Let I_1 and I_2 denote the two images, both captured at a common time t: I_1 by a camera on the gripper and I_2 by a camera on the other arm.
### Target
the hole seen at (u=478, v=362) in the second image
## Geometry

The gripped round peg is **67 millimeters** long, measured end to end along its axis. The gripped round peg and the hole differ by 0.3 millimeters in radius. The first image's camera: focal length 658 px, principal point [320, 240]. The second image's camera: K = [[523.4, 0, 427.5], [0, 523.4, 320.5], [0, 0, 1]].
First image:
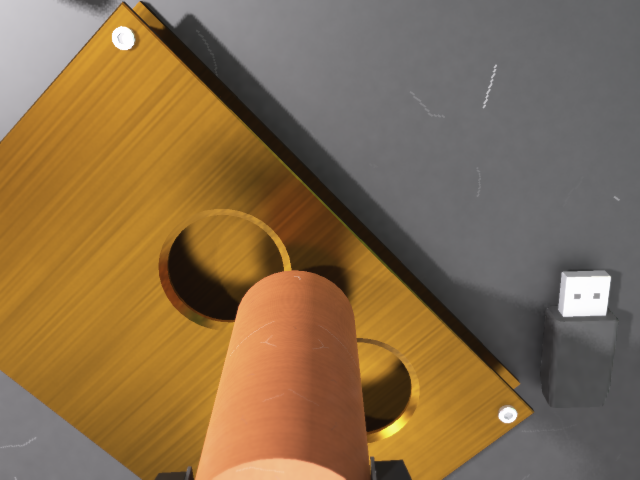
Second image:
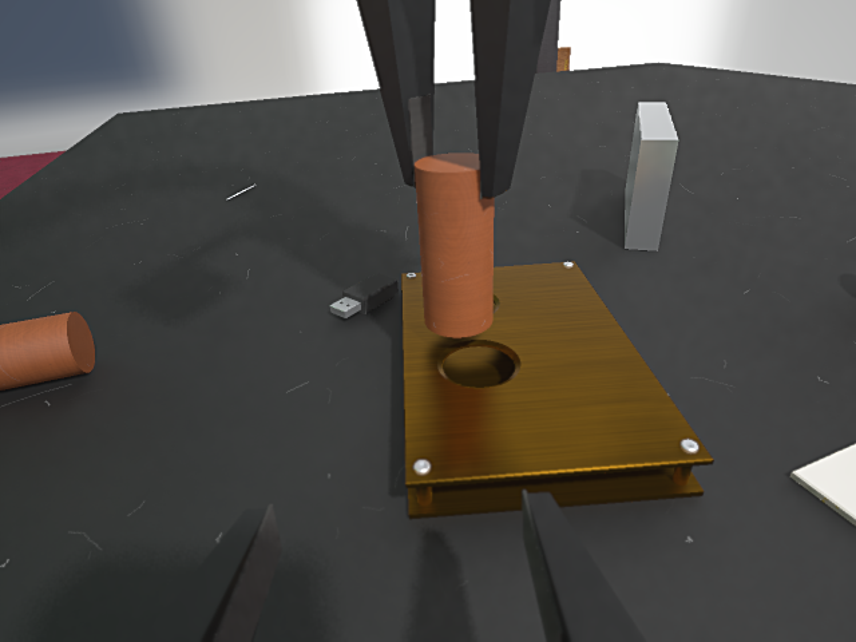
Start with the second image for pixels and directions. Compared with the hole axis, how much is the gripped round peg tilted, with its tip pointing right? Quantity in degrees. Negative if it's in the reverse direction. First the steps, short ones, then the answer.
Tip at [458, 319]
50 mm back along its center line: [455, 207]
If it were straight, that would be at [455, 208]
The difference has a component of 0.1 px left
At about 2.59 px/mm, that's 0.1 / 2.59 = 0.0 mm
Its rear end leans asin(0.0 / 50) = 0° that way
=> 0
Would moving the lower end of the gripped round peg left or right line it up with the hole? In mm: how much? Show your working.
Tip at [458, 319], hole at [478, 362]
Gap along the axis ≈ 9.1 mm
Pushed straight in, it lands at [458, 336]
Its miss has a component of 19.4 px left
Scale that way ≈ 2.34 px/mm
Offset = 19.4 / 2.34 = 8.3 mm
=> right, 8.3 mm
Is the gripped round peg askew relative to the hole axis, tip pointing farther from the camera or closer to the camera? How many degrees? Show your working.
If it were straight, the gripped round peg would be seen about 59° from end-on
It's seen about 60° from end-on
Its rear end leans 60 - 59 = 1° farther from the camera, so its tip points closer to the camera
=> closer, 1 degree
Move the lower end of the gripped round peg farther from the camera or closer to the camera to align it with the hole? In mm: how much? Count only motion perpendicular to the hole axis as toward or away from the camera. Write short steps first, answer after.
The second image: tip at [458, 319], hole at [478, 362]
The first image: tip at [295, 324], hole at [224, 272]
Let g be the gap along the axis, d the offset away from the second image's camera, and s the offset to the right in the second image
s ≈ -8.3 mm
In the second image it looks 18.6 mm out along the axis: 0.81 g + 0.58 d + 0.01 s = 18.6
In the first image it looks 20.9 mm across the axis (right is positive): 0.86 d - 0.51 s = 20.9
Solving: g = 9.2 mm, d = 19.4 mm
=> closer, 19.4 mm
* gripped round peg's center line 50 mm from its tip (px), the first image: [285, 459]
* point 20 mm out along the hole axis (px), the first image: [212, 306]
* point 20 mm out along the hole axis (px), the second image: [478, 320]
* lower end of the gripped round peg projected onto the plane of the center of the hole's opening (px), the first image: [297, 308]
